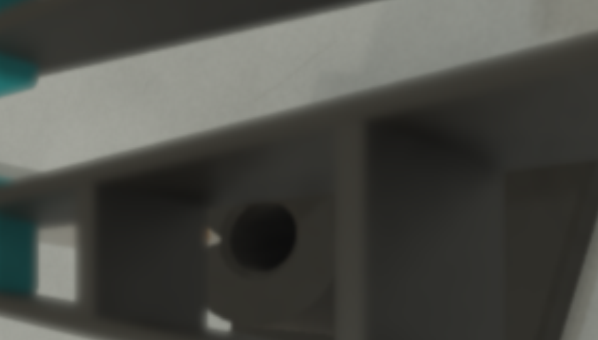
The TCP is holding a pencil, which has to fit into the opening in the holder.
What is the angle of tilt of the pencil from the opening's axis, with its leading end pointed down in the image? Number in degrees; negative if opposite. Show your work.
Leading end at (217, 239)
10 mm back along its center line: (176, 232)
If it were straight, that would be at (177, 232)
The difference has a component of 0.2 px down in the image
At about 7.55 px/mm, that's 0.2 / 7.55 = 0.0 mm
Its rear end leans asin(0.0 / 10) = 0° that way
Final answer: 0
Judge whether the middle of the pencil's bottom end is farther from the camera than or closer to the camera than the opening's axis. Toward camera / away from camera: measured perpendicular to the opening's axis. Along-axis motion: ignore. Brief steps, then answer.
Leading end at (217, 239), opening at (258, 236)
Gap along the axis ≈ 4.4 mm
Pushed straight in, it lands at (233, 242)
Its miss has a component of 22.6 px farther from the camera
Scale that way ≈ 6.41 px/mm
Offset = 22.6 / 6.41 = 3.5 mm
Final answer: farther
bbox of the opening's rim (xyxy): [226, 200, 292, 271]
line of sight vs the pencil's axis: 32 degrees
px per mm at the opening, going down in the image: 7.3
